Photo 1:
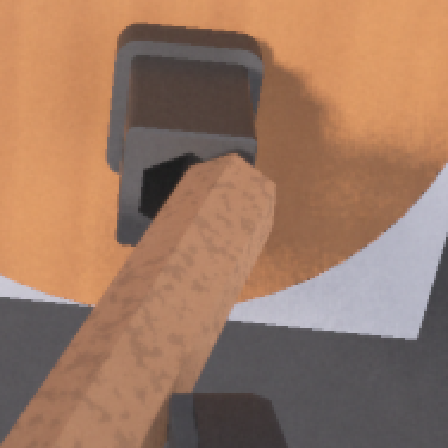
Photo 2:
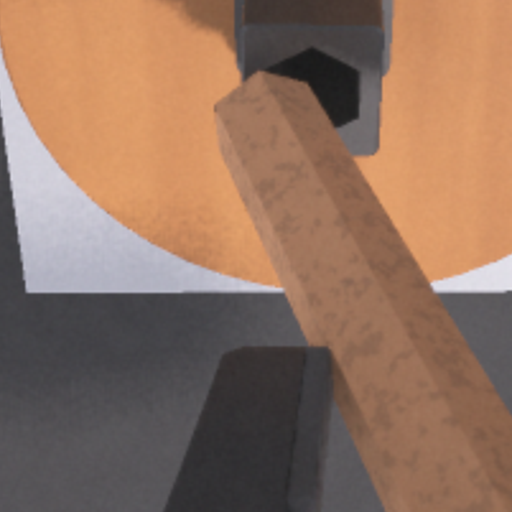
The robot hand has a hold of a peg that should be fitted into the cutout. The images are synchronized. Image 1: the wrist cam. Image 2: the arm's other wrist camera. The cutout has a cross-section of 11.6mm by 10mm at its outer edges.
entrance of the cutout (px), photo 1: (184, 195)
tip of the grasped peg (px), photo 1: (231, 197)
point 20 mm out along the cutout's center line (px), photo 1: (187, 309)
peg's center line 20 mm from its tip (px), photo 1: (172, 298)
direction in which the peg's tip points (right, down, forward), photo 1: [0.40, -0.41, 0.82]
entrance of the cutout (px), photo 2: (311, 94)
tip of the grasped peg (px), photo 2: (263, 116)
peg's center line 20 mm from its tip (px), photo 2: (327, 236)
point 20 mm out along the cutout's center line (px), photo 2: (308, 215)
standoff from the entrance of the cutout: 2 mm
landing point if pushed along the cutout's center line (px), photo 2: (263, 106)
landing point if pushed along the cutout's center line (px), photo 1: (230, 188)

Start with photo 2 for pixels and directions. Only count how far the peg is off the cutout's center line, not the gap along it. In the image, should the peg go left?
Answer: No

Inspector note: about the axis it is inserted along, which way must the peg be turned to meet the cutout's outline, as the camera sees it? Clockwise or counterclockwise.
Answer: clockwise

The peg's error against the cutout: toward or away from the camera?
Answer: Away

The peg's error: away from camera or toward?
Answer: Away from the camera.

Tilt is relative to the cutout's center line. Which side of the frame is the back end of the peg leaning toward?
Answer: Right

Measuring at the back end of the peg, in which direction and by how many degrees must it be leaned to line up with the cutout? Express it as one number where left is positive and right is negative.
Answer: +19°
